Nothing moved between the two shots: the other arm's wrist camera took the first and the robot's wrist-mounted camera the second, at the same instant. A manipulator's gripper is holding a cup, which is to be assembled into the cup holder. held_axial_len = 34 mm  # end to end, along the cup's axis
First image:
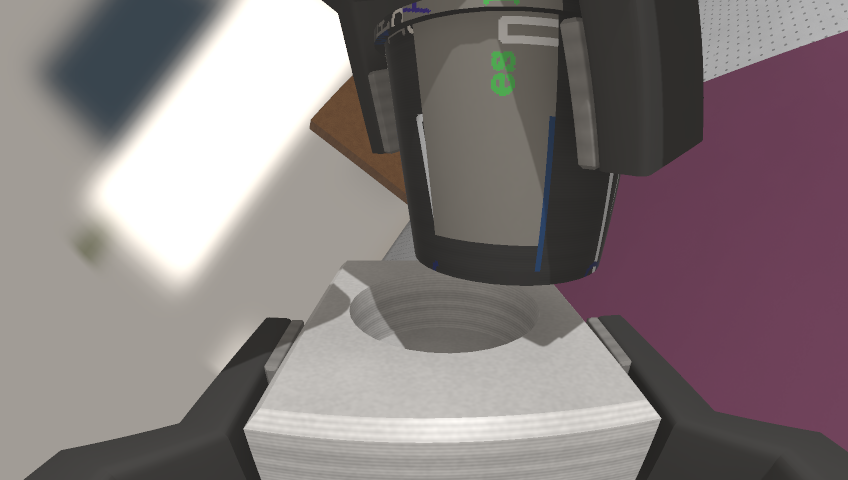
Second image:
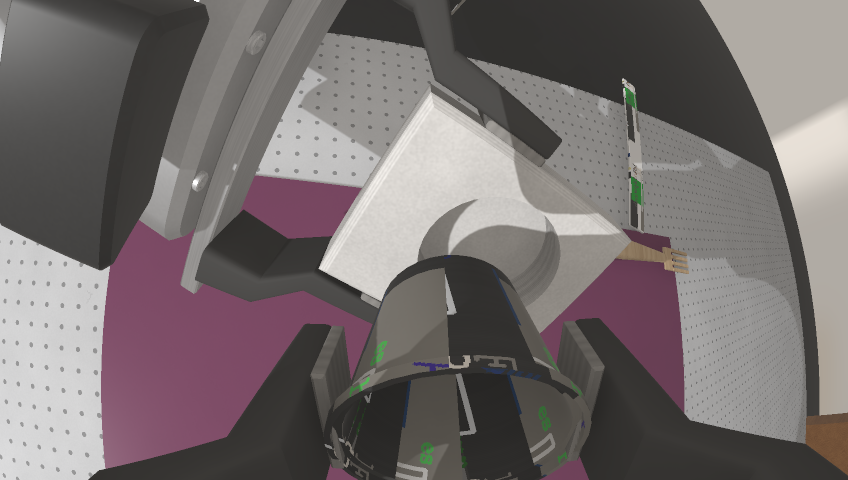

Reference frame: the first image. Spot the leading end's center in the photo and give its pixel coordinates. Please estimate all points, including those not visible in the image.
x=507, y=252

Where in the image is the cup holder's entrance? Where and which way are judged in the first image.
x=444, y=304

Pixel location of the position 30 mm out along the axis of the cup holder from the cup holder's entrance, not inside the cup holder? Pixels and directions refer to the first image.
x=446, y=134

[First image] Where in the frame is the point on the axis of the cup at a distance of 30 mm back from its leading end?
x=512, y=62

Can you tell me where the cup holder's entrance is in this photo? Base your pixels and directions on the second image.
x=490, y=264

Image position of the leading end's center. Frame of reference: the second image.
x=450, y=312

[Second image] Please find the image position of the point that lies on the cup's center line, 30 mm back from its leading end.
x=457, y=431

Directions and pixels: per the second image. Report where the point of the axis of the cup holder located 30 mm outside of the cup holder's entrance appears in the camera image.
x=512, y=359

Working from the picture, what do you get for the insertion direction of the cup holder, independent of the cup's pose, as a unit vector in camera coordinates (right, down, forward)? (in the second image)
[0.01, -0.50, 0.86]

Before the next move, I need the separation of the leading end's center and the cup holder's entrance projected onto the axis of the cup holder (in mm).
11.4 mm

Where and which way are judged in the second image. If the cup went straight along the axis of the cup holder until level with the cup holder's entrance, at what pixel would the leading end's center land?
x=447, y=281

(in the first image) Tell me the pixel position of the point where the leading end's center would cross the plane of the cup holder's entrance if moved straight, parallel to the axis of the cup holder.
x=502, y=316

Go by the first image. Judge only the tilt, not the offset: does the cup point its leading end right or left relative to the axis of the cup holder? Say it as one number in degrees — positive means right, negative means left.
0

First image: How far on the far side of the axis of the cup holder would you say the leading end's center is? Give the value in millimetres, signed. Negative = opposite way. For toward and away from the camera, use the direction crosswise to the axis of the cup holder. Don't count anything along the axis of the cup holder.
-4.1

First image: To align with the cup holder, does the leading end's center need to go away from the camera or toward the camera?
Away

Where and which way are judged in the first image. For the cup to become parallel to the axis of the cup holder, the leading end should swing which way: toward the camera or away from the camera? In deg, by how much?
0°

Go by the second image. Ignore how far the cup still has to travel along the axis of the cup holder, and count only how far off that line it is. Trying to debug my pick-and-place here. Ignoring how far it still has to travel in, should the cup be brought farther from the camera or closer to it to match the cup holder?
Closer

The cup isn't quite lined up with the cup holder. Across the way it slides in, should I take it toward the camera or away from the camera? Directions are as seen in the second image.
toward
